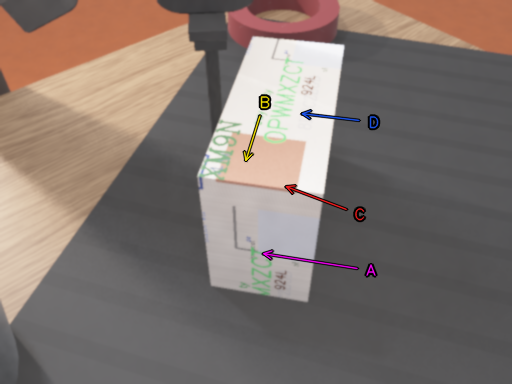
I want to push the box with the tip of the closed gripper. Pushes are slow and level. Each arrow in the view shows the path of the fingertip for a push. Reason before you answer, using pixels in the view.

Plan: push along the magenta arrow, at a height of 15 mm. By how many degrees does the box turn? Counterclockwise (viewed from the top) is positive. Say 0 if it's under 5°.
Center of mass: (278, 162)
Path: (357, 268) to (263, 253)
Looking along the push, its line passes 47 mm left of the center of mass.
Pushing on the left turns it clockwise.
Answer: -29
